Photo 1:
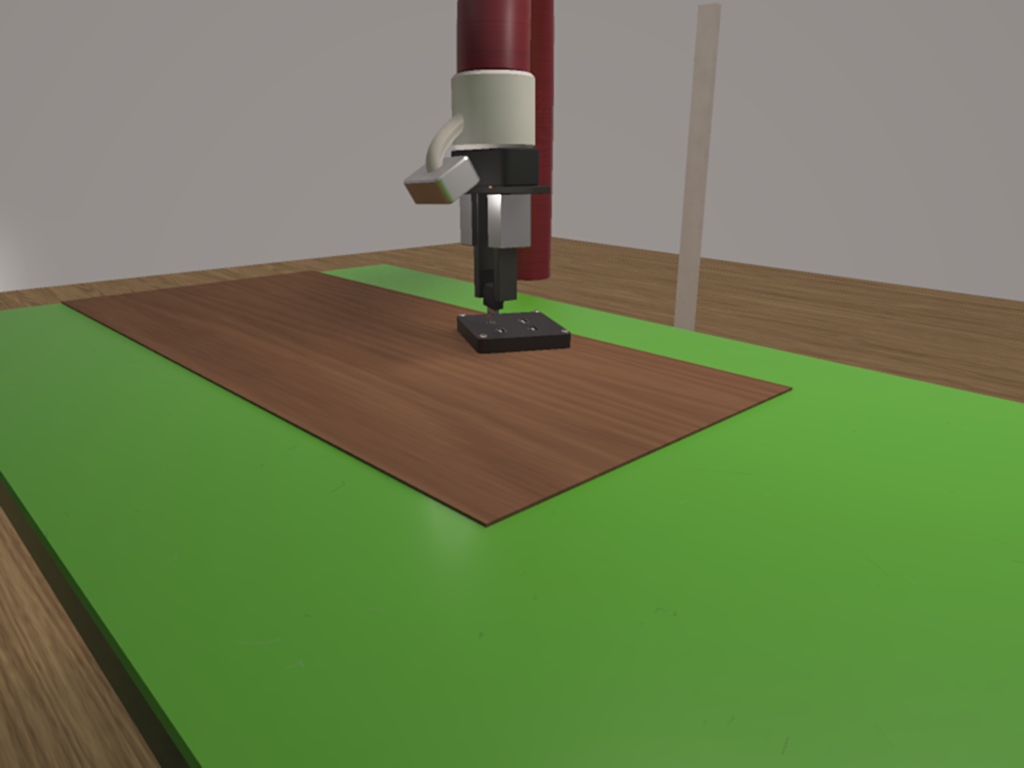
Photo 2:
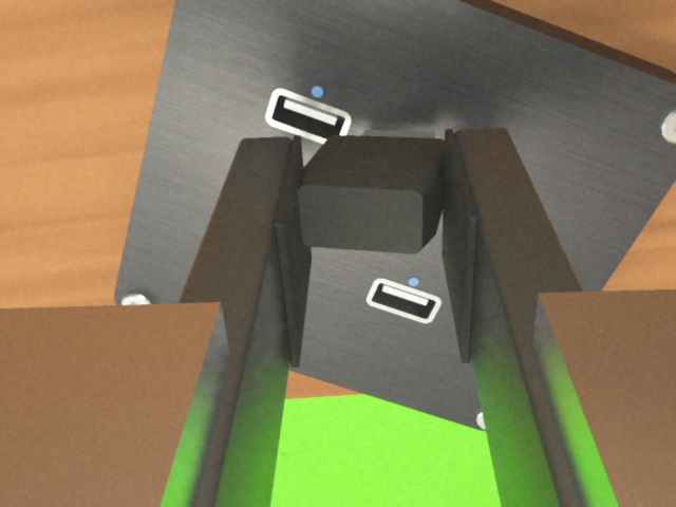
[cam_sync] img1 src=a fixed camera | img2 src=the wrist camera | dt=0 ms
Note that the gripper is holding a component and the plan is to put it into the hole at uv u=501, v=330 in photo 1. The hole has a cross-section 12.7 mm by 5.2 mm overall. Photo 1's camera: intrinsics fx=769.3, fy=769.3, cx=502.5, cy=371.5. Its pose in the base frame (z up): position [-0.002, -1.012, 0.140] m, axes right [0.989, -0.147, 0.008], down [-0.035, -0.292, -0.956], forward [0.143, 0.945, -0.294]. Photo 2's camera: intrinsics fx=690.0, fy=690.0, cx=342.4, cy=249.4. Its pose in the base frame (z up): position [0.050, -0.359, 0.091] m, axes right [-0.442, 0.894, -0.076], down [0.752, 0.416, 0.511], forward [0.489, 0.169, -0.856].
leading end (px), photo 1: [492, 319]
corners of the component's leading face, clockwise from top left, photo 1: [486, 317], [490, 316], [498, 320], [494, 321]
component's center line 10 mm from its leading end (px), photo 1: [493, 308]
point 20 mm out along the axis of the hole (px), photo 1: [501, 308]
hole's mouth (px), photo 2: [308, 118]
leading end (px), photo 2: [399, 143]
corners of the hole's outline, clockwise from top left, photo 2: [278, 93], [346, 117], [336, 143], [270, 119]
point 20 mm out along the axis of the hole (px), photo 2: [292, 163]
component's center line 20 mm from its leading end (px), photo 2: [377, 186]
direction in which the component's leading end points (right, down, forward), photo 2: [0.23, -0.45, 0.86]
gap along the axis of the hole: 7 mm
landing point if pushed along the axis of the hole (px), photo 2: [400, 128]
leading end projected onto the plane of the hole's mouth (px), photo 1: [492, 326]
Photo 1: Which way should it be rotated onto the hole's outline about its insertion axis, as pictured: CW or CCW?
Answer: CW
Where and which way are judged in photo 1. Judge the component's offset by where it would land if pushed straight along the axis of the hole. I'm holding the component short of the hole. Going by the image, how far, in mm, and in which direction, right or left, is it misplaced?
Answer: 8 mm, left
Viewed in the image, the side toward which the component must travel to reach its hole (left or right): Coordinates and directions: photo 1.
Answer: Right
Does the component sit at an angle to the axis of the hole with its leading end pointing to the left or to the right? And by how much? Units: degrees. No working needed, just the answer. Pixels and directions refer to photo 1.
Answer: 2 degrees left
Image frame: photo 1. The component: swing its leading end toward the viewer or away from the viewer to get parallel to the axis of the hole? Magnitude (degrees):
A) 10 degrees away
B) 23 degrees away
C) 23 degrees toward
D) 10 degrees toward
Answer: D
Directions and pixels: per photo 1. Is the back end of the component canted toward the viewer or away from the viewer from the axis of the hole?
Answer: toward
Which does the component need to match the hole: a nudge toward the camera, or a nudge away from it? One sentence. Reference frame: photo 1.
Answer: It needs a nudge toward the camera.
